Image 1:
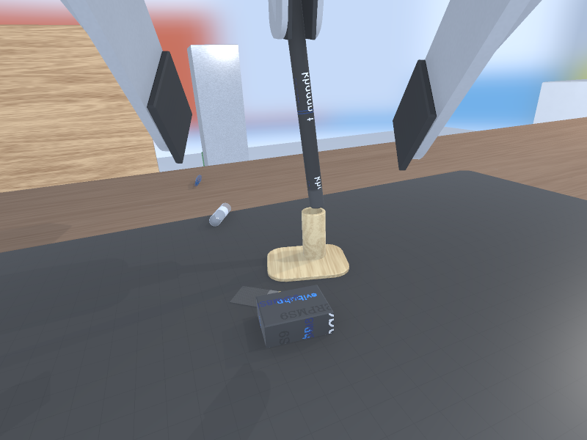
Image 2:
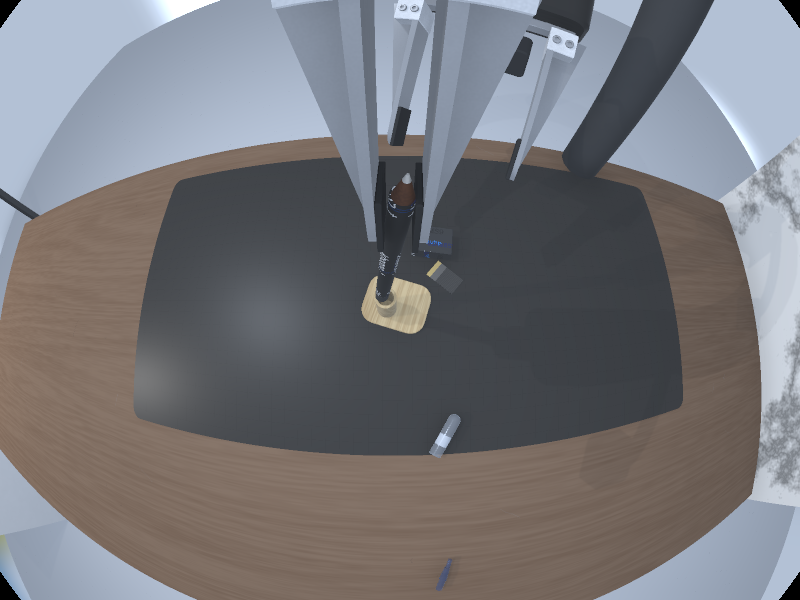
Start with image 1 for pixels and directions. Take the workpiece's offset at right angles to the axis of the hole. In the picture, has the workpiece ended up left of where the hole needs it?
No
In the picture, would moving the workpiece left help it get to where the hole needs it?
Yes
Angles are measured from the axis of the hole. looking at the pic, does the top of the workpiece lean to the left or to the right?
left
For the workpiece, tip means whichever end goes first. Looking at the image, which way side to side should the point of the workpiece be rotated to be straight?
Left
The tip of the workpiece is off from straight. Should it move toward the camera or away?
toward
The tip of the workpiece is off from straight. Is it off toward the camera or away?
away
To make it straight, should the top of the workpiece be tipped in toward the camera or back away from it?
It should be tipped 2 degrees back away from the camera.
